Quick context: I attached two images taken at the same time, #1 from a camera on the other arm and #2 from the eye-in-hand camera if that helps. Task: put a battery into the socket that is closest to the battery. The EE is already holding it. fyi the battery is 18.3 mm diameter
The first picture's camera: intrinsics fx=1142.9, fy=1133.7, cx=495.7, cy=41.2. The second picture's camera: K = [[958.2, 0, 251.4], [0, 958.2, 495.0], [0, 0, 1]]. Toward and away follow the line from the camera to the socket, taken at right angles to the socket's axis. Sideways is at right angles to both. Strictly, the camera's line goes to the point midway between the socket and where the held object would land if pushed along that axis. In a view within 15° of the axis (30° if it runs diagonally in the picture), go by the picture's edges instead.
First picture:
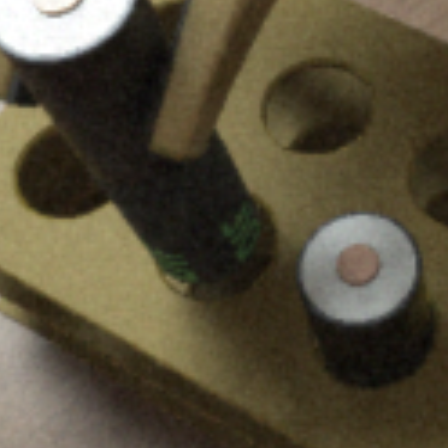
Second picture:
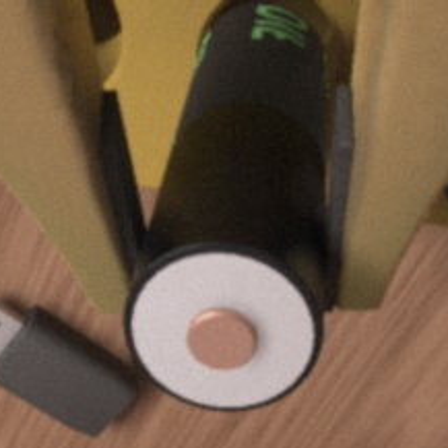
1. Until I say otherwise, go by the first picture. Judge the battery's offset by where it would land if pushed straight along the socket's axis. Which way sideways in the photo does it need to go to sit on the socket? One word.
right
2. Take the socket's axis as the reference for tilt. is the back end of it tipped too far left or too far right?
left
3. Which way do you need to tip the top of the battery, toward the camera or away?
toward
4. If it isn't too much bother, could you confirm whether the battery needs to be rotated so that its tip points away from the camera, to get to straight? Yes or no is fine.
Yes
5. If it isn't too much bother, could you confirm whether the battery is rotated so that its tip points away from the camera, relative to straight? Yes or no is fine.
No
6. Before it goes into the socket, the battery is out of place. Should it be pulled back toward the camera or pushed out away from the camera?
Pulled back
